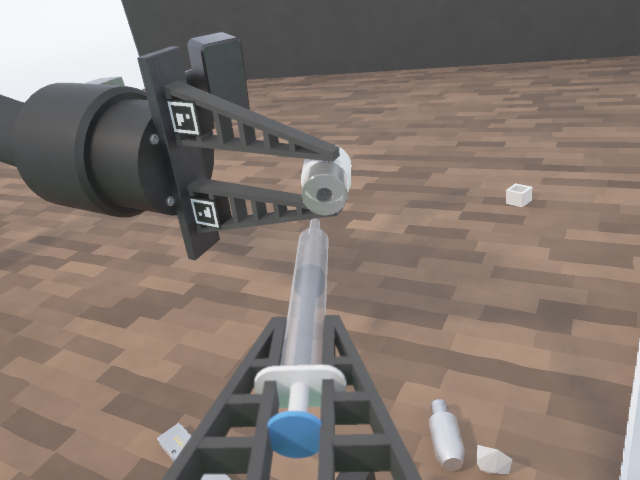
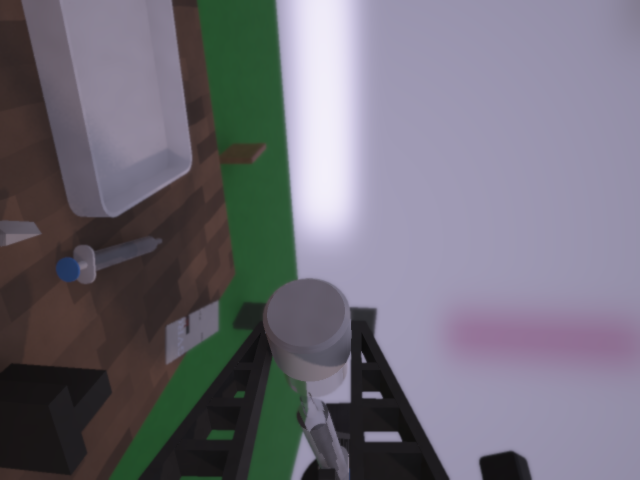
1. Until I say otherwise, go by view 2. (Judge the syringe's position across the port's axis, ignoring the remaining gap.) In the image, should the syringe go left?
No
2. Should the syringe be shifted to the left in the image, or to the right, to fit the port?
It should be shifted to the right.
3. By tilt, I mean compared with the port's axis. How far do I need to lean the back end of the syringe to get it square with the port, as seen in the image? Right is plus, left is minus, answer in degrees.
-4°
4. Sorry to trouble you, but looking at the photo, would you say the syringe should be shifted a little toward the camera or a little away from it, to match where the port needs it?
away
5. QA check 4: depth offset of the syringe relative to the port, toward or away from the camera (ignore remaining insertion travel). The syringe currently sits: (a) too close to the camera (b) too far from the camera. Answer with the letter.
a
